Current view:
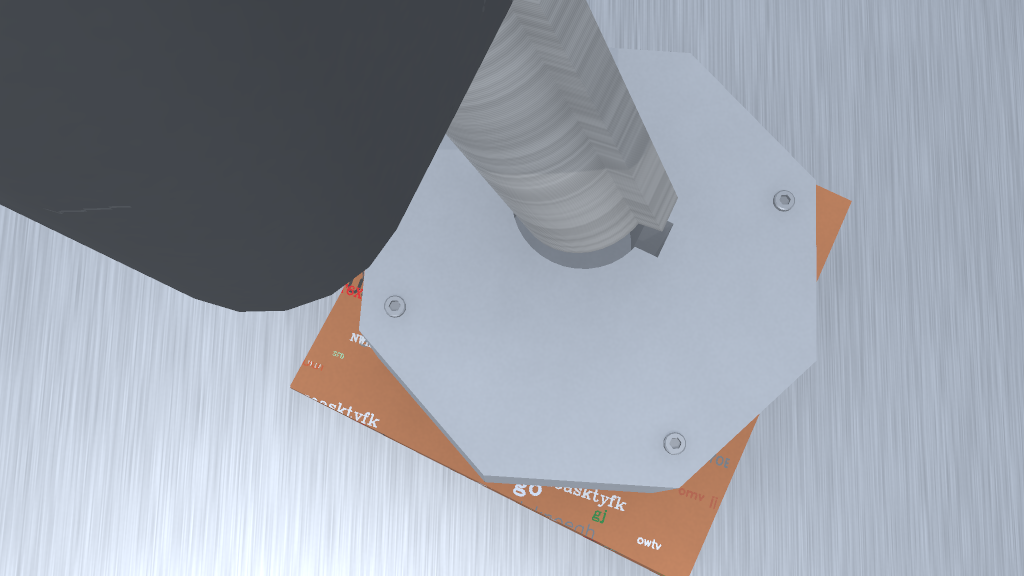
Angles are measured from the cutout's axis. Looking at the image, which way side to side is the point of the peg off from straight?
Right
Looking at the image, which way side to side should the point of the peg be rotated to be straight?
Left
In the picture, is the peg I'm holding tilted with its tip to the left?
No
